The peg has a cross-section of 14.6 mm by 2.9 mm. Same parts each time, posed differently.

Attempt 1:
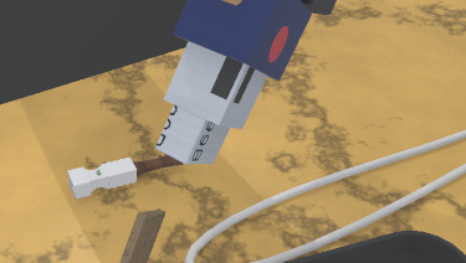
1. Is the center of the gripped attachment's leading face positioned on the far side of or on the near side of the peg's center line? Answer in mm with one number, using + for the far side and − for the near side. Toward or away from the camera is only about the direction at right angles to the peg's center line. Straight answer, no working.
-2.2

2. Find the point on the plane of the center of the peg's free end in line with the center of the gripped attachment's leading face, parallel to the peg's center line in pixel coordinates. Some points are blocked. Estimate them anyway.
(162, 217)

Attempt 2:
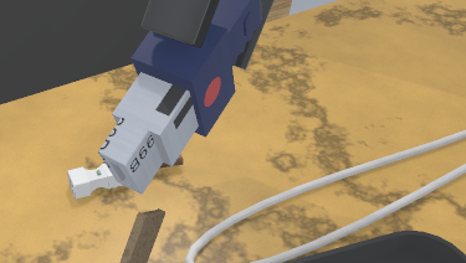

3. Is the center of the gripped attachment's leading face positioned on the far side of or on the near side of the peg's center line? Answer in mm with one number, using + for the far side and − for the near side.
4.7

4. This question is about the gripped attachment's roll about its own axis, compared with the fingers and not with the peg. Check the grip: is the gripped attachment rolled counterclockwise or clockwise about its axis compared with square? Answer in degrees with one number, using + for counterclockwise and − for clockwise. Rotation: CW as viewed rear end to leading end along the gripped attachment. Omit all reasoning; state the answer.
-1

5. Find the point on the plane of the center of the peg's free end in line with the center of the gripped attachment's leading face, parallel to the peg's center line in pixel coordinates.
(113, 194)

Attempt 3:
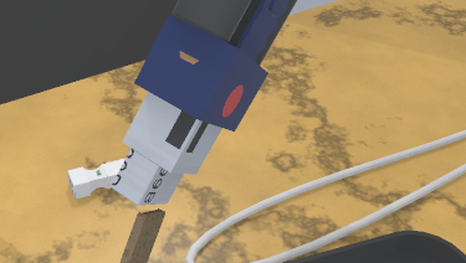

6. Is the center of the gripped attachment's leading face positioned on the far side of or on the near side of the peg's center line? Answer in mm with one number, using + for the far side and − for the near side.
0.6

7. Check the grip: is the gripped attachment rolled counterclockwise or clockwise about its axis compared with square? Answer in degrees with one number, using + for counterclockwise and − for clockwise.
0

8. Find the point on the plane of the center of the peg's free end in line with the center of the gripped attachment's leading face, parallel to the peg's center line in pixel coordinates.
(136, 205)

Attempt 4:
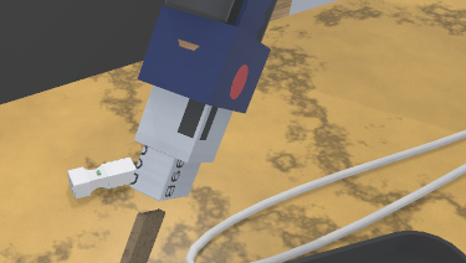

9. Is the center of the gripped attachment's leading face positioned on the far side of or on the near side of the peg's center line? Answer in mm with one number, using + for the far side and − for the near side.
0.0

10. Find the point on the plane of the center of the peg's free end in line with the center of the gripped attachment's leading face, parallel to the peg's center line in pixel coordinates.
(152, 211)

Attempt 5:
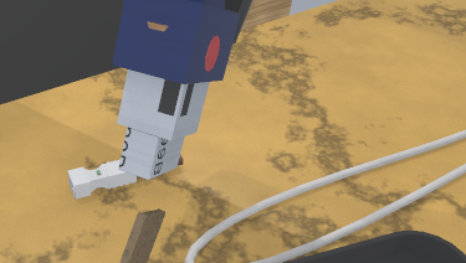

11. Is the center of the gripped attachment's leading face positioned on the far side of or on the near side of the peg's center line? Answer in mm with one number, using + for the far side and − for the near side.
5.6

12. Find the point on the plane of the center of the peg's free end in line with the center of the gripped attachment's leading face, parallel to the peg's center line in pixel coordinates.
(136, 201)
